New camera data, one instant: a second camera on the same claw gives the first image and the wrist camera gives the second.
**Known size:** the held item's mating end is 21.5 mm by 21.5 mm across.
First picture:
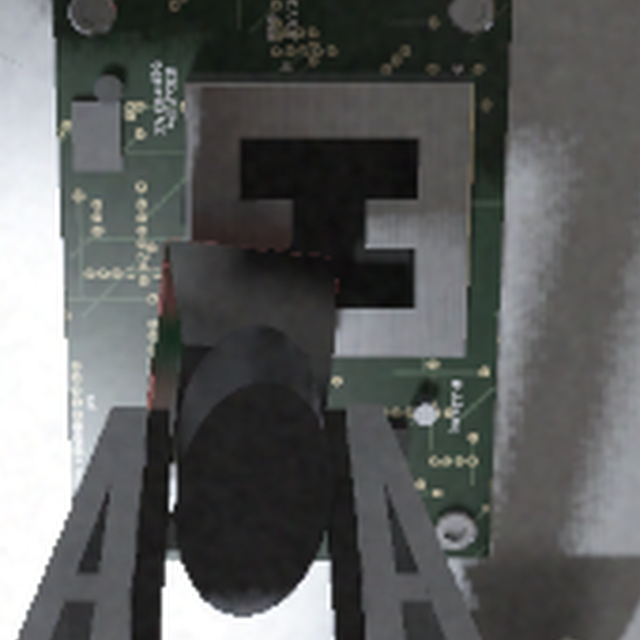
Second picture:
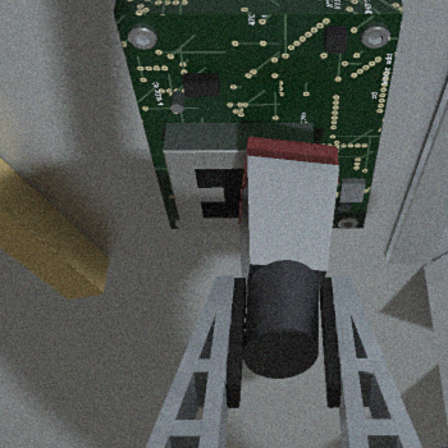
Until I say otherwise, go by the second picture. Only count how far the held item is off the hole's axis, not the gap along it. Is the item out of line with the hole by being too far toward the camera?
Yes
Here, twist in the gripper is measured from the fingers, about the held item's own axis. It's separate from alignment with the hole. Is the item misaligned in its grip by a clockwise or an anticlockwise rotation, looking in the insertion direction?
Clockwise
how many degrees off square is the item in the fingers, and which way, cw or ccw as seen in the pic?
7° cw
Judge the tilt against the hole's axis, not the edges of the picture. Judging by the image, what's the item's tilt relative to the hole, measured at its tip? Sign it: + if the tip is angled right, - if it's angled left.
2°
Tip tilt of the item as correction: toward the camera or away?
As correction, the tip should be tilted 2° toward the camera.
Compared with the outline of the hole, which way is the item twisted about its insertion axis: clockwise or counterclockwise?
It's twisted clockwise.
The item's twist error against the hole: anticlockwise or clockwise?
The twist error is clockwise.
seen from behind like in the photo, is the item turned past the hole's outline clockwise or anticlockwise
clockwise
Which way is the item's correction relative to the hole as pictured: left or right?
Left
